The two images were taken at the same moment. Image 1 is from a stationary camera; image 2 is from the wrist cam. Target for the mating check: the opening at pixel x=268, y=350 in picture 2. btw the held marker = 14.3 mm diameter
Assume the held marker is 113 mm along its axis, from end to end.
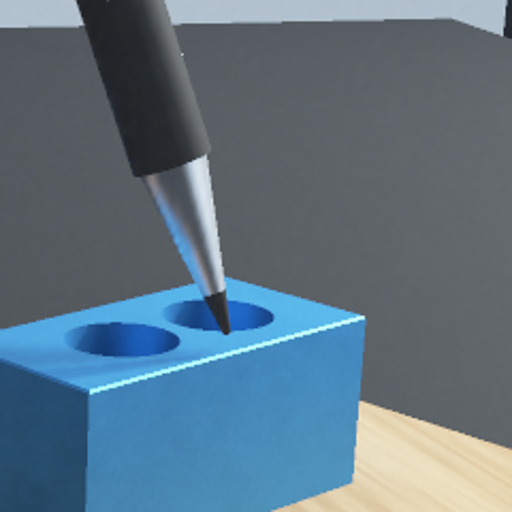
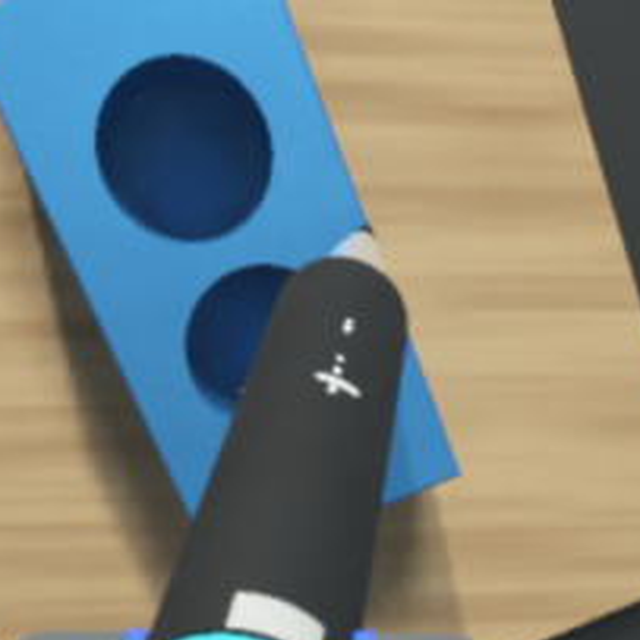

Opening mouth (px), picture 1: [121, 339]
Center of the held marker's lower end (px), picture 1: [227, 333]
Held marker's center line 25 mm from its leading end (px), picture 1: [184, 200]
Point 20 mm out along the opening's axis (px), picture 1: [125, 231]
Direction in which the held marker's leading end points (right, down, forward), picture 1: [0.33, 0.91, 0.24]
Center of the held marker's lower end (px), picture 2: [366, 229]
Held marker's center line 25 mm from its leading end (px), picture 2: [348, 300]
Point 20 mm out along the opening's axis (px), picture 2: [276, 366]
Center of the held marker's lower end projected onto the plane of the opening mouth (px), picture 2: [363, 229]
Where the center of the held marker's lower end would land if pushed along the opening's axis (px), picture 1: [226, 351]

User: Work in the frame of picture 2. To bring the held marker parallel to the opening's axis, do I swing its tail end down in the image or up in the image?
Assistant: Up

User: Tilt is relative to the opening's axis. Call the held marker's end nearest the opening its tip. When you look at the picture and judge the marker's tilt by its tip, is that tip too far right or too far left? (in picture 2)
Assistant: The tip is too far right.

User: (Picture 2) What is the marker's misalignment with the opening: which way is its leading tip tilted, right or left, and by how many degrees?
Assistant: Right, 11 degrees

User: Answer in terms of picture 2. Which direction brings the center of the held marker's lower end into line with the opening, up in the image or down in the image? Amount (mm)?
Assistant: Down, 14.7 mm

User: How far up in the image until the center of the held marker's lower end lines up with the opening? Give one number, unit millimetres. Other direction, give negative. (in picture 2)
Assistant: -14.7

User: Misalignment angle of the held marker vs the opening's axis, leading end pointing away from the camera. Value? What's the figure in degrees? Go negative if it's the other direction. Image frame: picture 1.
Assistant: -3

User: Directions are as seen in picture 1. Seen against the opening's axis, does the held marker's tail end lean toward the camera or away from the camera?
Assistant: Away

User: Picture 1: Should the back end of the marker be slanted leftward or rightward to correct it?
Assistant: It should be slanted rightward.

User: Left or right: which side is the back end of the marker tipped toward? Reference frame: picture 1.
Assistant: Left
